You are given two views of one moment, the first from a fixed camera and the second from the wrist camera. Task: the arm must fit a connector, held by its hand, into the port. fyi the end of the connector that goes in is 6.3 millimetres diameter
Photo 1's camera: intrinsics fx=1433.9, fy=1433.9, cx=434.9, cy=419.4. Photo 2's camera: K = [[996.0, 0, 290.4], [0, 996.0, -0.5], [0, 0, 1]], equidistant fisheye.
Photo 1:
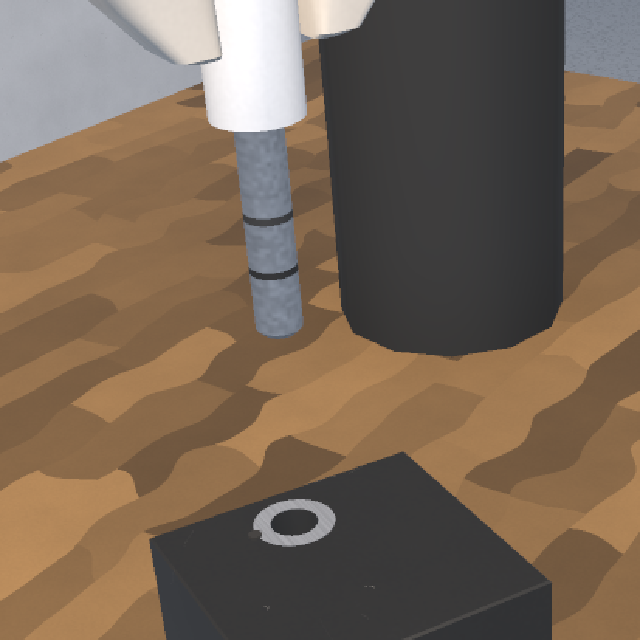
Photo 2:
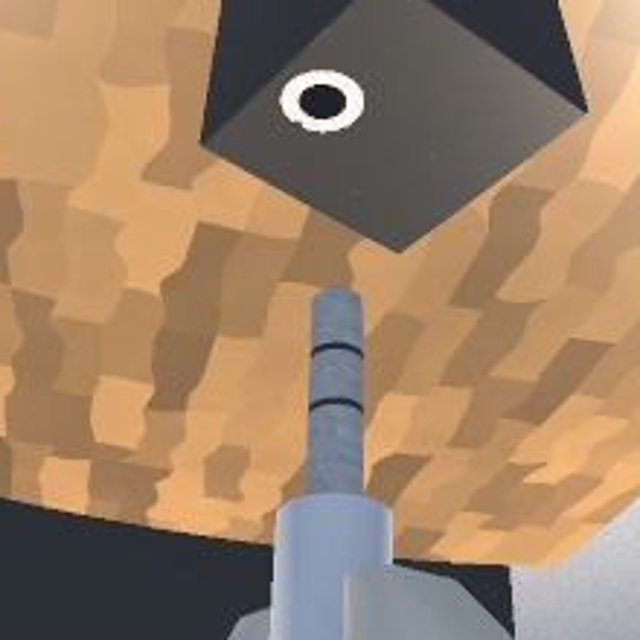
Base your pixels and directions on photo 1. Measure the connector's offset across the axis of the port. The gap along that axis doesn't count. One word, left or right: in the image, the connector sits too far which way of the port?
right

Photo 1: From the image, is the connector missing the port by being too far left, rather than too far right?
No

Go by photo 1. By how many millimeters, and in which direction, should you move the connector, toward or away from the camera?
3.4 mm away from the camera
